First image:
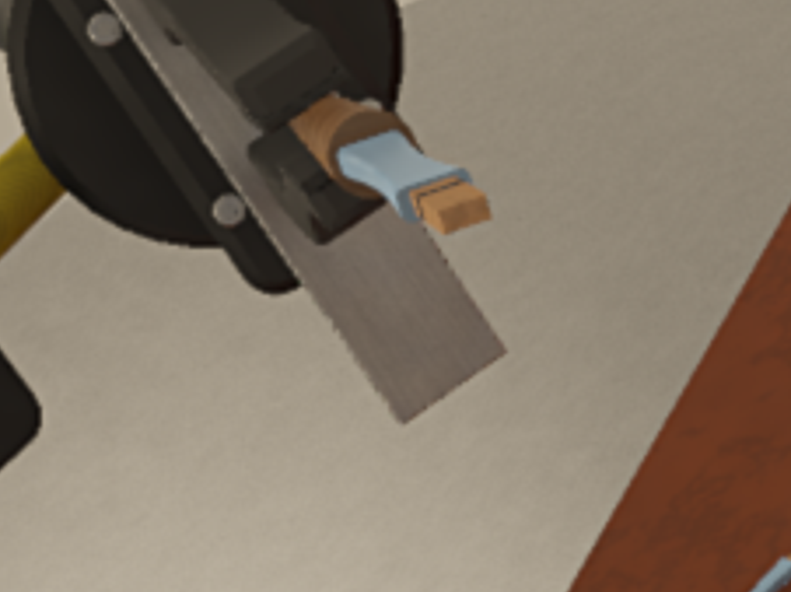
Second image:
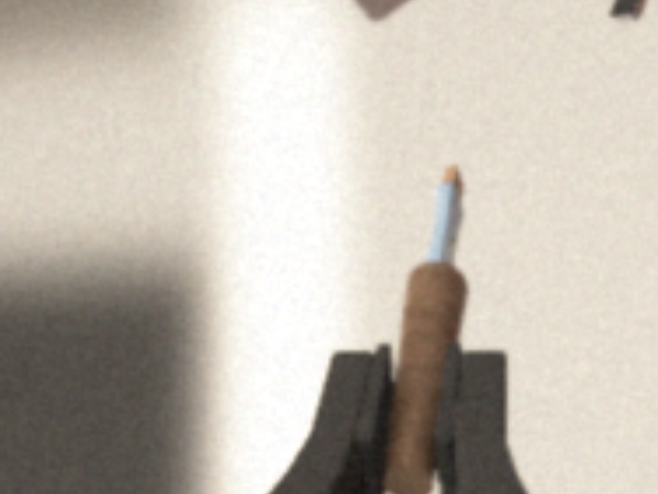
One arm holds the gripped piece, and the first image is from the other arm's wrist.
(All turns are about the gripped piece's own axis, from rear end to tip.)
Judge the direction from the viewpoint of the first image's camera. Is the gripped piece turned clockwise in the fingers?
Yes
